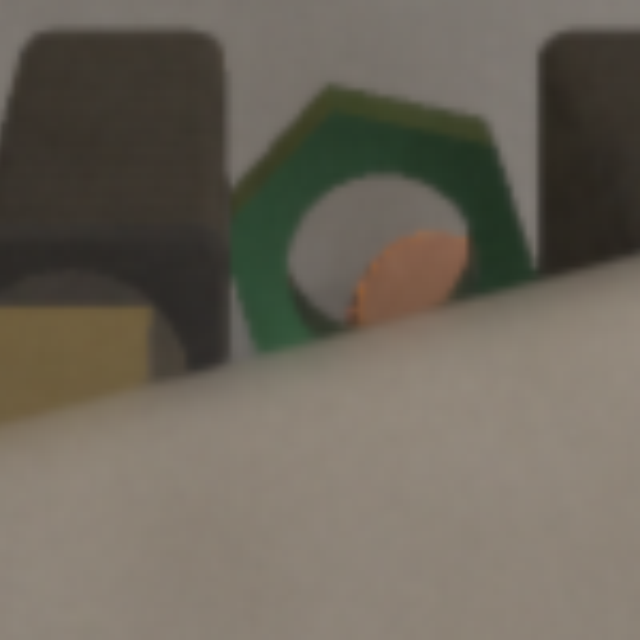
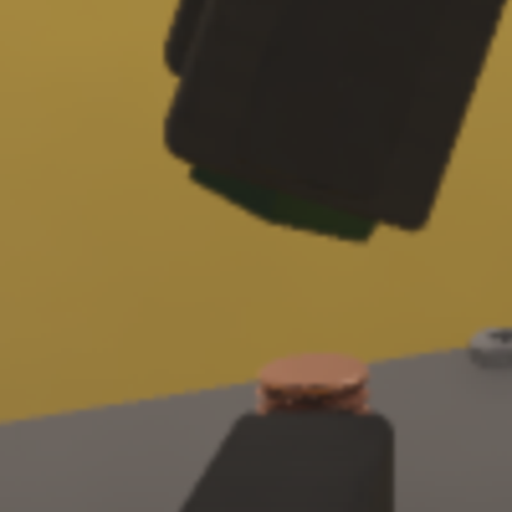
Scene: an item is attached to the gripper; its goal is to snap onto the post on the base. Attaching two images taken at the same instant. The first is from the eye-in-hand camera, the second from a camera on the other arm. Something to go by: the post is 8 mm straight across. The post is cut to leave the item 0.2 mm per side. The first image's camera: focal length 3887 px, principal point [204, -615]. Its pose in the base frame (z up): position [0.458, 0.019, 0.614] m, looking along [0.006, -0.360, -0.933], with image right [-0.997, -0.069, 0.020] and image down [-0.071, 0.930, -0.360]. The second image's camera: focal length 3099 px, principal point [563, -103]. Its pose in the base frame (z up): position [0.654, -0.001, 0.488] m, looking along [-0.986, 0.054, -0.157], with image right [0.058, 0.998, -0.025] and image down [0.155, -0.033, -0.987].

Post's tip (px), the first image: [436, 312]
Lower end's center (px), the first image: [376, 237]
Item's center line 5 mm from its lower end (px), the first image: [381, 261]
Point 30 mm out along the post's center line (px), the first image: [490, 212]
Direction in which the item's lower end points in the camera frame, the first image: [0.00, 0.00, 1.00]
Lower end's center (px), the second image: [285, 202]
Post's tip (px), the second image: [313, 369]
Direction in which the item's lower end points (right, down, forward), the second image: [-0.34, 0.93, 0.12]
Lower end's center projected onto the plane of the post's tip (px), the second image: [292, 386]
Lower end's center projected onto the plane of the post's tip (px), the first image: [360, 278]
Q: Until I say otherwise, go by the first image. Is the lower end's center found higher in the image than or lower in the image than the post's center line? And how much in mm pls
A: Higher, 1.6 mm
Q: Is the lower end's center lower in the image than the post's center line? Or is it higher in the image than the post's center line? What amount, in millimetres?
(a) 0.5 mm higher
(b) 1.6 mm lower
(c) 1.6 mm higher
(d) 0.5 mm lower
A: c
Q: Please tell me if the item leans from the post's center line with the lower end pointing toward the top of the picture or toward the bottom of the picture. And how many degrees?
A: Up, 21°
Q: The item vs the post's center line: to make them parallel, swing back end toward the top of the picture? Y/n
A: Yes
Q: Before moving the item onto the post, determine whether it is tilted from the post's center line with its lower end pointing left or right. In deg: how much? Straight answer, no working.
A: Right, 1°
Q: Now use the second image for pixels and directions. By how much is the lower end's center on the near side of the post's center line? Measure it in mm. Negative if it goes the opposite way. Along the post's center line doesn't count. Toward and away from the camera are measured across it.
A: 3.7
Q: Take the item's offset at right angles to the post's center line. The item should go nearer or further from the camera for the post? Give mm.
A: Further, 3.7 mm.
